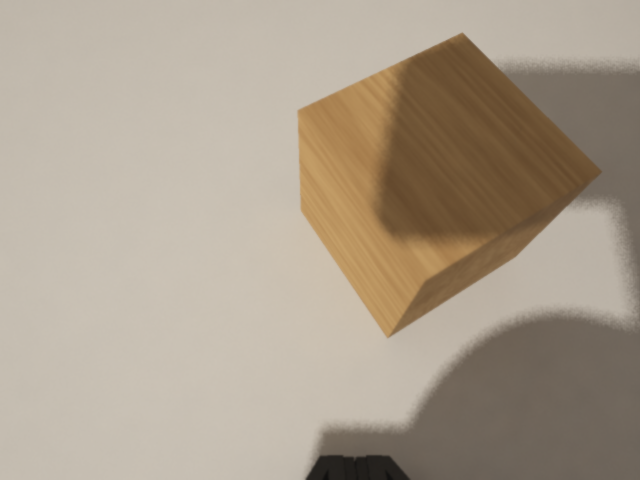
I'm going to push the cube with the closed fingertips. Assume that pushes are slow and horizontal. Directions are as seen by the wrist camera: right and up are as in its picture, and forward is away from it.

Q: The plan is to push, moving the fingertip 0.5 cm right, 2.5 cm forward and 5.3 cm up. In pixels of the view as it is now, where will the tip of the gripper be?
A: [367, 223]

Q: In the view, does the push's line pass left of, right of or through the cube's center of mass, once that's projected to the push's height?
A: Left of it

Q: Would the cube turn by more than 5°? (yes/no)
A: yes
